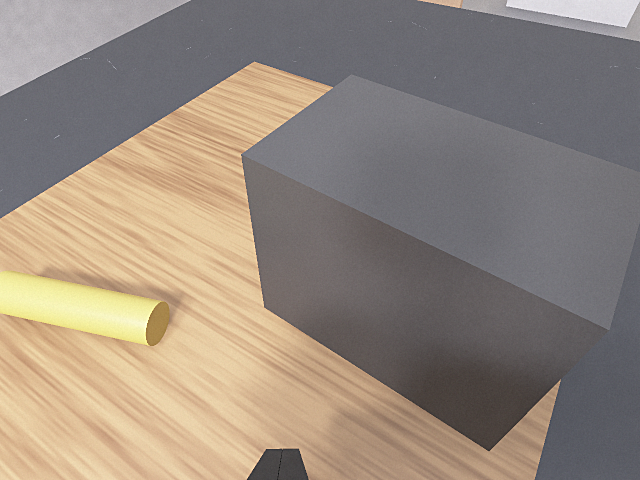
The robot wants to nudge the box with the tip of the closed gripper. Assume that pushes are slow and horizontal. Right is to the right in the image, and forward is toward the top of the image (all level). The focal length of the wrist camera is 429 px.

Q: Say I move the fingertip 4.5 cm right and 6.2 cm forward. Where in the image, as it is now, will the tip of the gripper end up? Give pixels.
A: (393, 303)

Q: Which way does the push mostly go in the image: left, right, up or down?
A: up

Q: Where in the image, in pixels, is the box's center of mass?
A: (417, 255)

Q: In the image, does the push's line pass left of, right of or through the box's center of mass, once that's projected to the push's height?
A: Through it

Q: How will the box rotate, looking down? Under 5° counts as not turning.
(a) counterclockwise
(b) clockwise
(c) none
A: c
